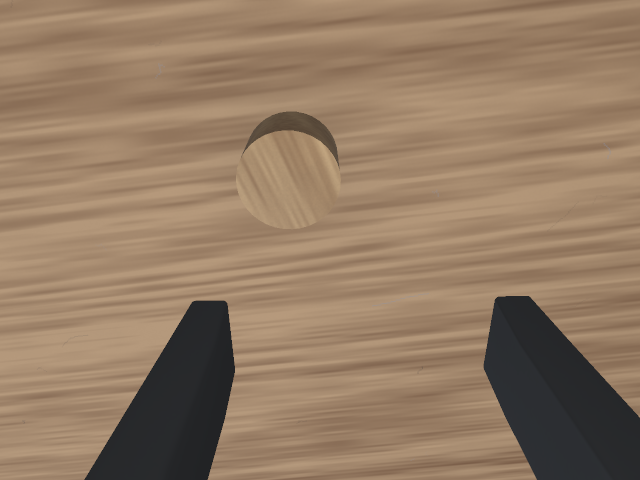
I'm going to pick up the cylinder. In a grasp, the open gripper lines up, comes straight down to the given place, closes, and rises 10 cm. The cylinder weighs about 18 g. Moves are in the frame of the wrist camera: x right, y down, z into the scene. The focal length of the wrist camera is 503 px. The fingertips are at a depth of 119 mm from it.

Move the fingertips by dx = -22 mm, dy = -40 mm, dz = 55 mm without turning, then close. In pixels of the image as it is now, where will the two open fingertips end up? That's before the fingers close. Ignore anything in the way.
(194, 191) and (371, 188)

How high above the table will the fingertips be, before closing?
34 mm

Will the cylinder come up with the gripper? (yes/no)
no
